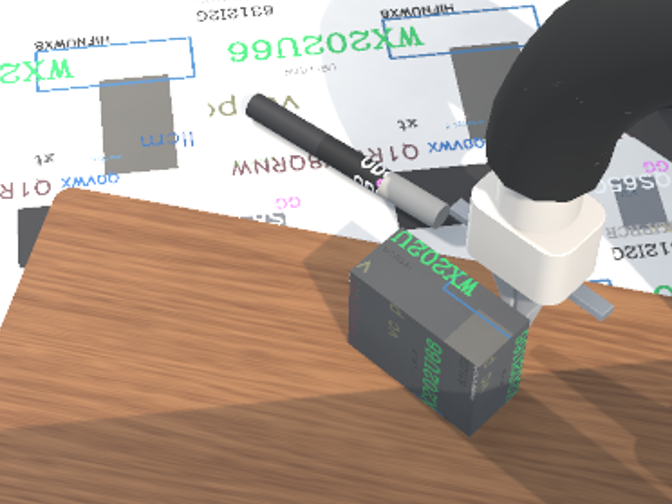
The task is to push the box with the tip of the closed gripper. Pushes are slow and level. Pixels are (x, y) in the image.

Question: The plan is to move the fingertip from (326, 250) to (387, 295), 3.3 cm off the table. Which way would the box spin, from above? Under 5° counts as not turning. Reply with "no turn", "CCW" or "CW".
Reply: no turn
